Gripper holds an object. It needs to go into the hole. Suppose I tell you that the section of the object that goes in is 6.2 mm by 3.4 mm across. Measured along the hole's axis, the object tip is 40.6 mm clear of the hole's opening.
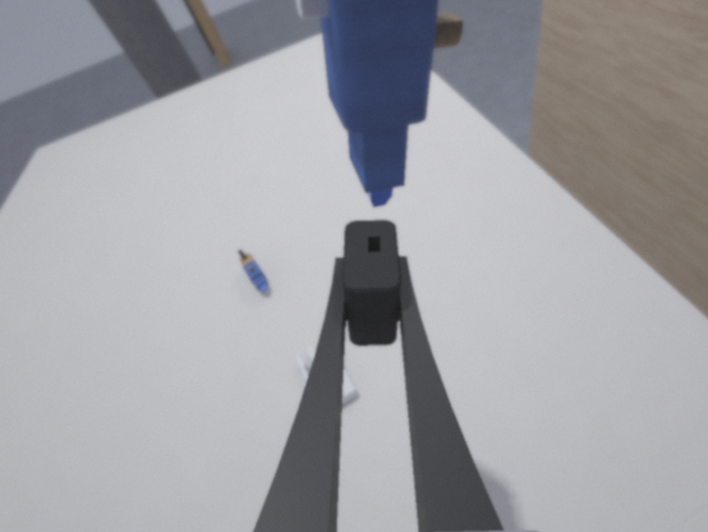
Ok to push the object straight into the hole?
No. Roll the object 15° clockwise, as seen from its tail end. Move the object 31.7 mm away from the camera. Then guide it straight in.
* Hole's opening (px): [374, 244]
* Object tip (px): [375, 199]
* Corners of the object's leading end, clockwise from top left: [366, 194], [378, 191], [385, 205], [373, 208]
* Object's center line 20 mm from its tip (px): [374, 55]
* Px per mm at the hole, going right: 3.4
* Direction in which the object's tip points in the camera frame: [0.02, 0.63, 0.77]
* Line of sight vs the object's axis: 52°
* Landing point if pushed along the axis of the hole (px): [376, 336]
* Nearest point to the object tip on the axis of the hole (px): [372, 105]
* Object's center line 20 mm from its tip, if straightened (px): [374, 55]
